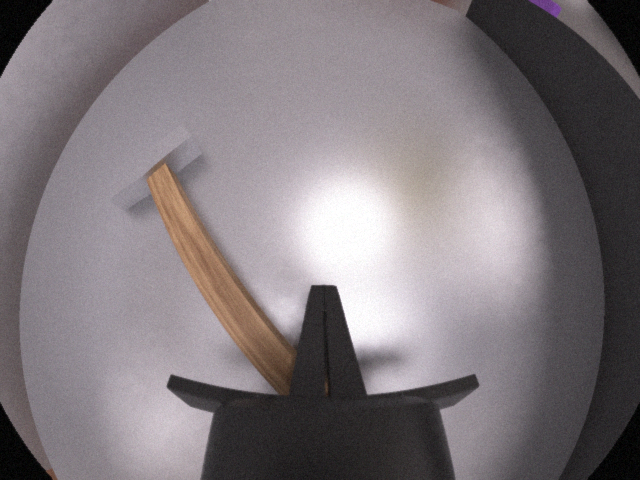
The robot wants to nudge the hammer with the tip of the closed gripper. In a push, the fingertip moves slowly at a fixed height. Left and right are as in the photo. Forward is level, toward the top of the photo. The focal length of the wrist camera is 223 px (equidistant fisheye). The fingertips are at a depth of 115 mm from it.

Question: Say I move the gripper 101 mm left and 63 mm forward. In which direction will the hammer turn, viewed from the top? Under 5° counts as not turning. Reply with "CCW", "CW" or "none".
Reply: CW

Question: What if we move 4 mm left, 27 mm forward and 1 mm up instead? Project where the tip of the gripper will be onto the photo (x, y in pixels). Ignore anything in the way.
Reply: [316, 236]

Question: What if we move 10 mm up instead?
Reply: [324, 286]
